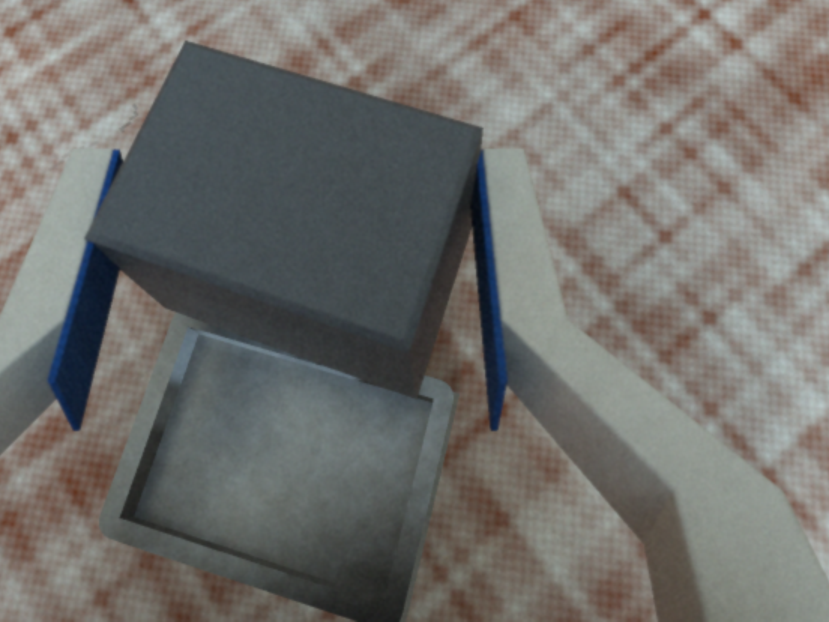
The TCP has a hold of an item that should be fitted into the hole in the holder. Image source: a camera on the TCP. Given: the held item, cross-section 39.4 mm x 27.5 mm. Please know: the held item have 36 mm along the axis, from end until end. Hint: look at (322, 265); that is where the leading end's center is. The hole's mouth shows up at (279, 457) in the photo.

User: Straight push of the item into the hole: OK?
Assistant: No. Swing the item's tail end 3° down in the image, pivoting on its leading end. Twist it 4° counterclockwise, as seen from its tail end. Move the item 7 mm left and 26 mm down in the image. Then guide it straight in.
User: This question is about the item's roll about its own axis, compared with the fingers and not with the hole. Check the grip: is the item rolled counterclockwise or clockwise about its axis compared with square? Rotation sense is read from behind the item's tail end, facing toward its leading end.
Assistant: clockwise
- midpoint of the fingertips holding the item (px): (300, 177)
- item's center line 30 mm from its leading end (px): (293, 197)
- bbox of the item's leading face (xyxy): [175, 154, 466, 391]
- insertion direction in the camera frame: [0.04, 0.41, 0.91]
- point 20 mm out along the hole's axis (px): (257, 452)
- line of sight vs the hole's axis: 8°
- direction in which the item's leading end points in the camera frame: [0.06, 0.46, 0.89]
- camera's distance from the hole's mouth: 14.9 cm
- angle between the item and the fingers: 71°
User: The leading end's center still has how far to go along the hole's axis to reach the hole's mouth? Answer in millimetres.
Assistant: Unclear from nearly end-on: probably 1 to 17 mm. A look from the side would settle it.
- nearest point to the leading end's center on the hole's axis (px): (267, 454)
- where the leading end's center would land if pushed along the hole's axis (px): (329, 281)
